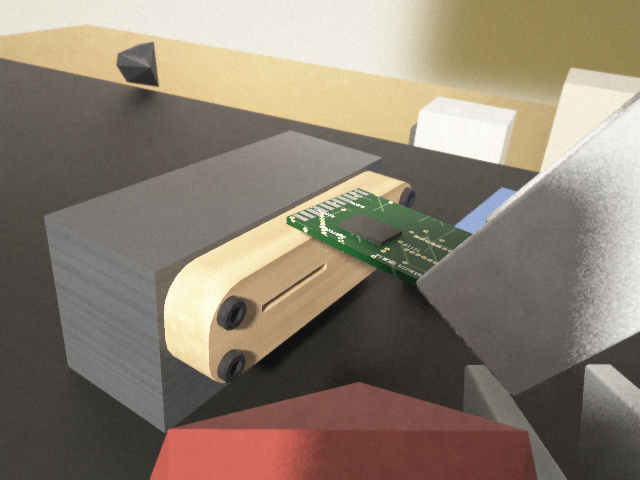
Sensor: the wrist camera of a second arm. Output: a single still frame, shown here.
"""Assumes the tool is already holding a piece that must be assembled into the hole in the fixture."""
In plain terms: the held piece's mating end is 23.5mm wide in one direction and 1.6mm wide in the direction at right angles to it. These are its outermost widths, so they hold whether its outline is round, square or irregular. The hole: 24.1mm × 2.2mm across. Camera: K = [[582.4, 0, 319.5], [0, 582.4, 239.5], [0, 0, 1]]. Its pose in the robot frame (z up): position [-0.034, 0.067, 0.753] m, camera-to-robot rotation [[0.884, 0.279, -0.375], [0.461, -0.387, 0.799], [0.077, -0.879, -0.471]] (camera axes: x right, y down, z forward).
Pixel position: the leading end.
(323, 204)
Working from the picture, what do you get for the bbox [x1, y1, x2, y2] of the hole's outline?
[261, 261, 326, 314]
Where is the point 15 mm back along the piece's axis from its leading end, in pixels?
(379, 229)
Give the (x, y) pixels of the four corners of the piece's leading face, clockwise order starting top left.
(285, 216), (357, 187), (357, 194), (285, 223)
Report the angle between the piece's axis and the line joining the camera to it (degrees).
55.0
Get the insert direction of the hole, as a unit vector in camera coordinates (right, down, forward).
[-0.82, -0.32, 0.47]
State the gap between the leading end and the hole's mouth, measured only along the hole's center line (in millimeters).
1.5
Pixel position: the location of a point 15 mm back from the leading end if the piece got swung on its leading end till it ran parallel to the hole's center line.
(384, 226)
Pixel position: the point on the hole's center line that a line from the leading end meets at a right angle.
(302, 288)
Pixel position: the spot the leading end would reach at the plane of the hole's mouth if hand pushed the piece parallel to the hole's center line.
(318, 202)
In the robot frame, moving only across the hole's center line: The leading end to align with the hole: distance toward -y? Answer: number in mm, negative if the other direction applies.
+6.0
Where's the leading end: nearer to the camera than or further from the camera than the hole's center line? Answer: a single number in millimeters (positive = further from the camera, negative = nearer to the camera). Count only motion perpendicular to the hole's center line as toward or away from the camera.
-5.3
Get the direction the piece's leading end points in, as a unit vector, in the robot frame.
[-0.97, 0.24, 0.00]
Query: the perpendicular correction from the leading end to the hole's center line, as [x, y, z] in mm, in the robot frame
[-0.7, -6.0, -18.7]
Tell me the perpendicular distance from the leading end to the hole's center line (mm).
19.7
